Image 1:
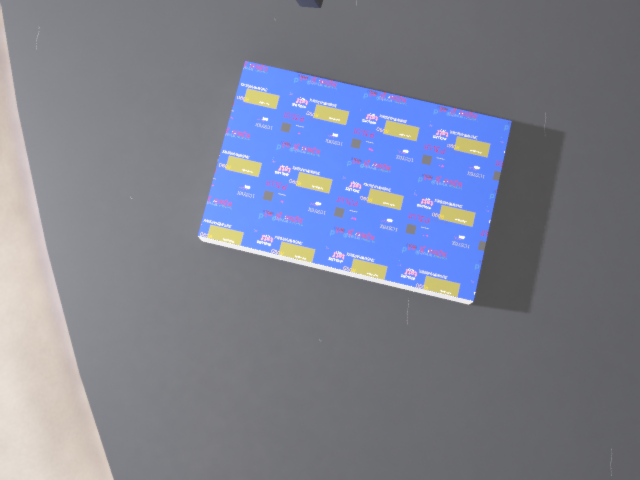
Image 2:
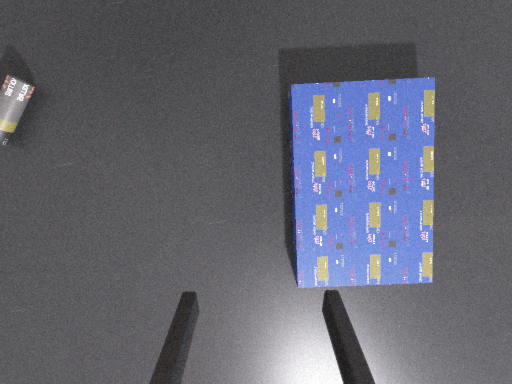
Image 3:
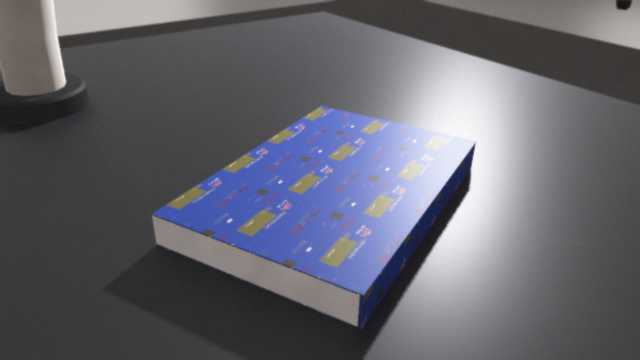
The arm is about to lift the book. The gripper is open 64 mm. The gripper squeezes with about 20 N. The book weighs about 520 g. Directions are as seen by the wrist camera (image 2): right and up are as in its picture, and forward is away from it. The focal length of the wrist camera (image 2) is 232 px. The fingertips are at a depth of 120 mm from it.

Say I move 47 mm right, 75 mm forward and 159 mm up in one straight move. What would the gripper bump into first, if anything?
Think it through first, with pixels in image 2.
Path of the gripper's tip: (260, 299) to (314, 69)
Height above the table: 142 mm to 55 mm
Nothing is in the way.
Answer: Nothing

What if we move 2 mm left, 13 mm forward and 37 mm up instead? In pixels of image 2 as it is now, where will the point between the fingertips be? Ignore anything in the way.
(256, 223)

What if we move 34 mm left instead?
(194, 299)

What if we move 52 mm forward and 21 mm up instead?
(258, 238)

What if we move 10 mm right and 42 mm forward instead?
(273, 271)
